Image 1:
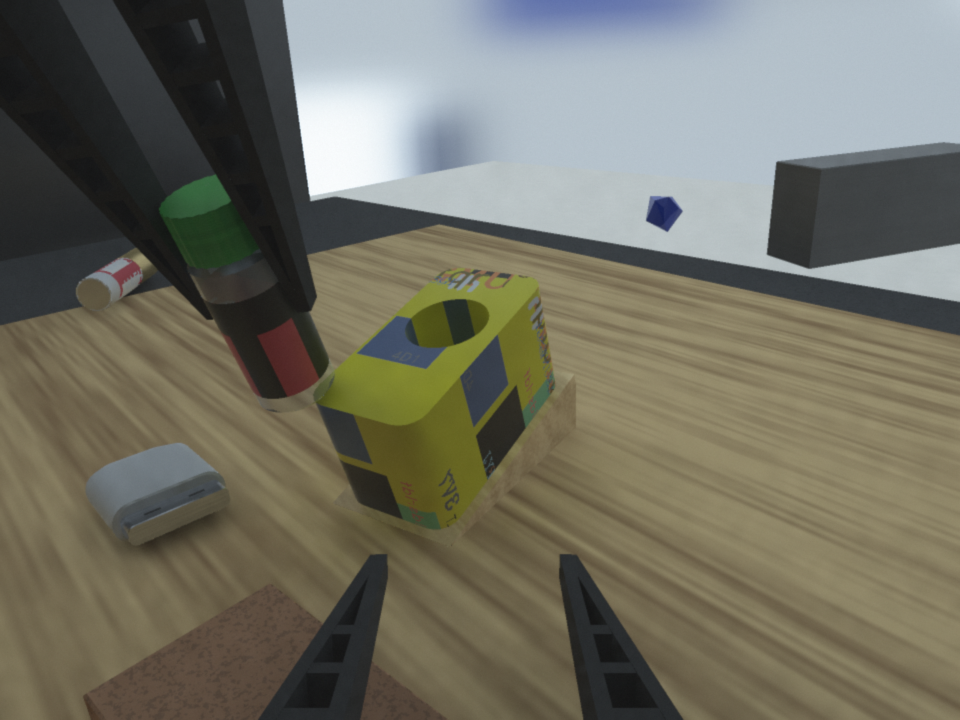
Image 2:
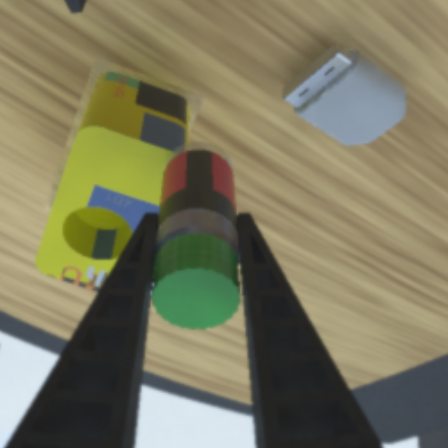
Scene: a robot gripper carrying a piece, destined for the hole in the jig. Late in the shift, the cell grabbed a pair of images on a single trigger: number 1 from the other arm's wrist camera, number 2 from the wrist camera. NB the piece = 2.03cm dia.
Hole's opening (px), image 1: (446, 322)
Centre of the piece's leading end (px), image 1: (298, 390)
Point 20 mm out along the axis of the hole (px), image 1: (430, 259)
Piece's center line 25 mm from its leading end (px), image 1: (261, 311)
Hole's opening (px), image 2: (97, 234)
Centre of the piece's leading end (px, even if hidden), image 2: (198, 168)
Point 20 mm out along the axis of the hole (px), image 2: (88, 277)
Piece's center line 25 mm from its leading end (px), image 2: (197, 218)
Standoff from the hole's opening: 2 mm
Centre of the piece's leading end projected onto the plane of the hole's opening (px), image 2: (198, 165)
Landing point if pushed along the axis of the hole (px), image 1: (300, 394)
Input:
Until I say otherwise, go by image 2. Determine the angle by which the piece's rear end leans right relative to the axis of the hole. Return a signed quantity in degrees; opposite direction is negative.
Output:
-1
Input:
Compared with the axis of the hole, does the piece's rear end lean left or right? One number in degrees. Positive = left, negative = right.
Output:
1
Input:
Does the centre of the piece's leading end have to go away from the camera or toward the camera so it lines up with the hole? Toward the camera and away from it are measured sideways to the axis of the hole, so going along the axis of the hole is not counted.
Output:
Away
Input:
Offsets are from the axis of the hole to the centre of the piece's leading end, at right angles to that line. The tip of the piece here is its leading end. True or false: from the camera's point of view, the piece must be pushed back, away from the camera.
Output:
True
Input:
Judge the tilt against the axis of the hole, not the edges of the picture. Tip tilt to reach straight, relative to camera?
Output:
3° toward the camera.
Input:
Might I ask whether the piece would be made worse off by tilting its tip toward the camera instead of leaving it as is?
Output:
No
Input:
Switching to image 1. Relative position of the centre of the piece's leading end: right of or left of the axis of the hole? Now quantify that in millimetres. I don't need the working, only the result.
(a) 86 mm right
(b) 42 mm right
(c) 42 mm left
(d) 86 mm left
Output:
c
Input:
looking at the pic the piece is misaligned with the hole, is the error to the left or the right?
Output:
to the left
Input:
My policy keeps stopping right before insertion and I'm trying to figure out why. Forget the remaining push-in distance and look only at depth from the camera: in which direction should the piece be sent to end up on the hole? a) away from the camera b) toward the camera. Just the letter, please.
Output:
a
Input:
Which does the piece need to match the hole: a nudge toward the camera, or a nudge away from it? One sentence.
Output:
It needs a nudge away from the camera.
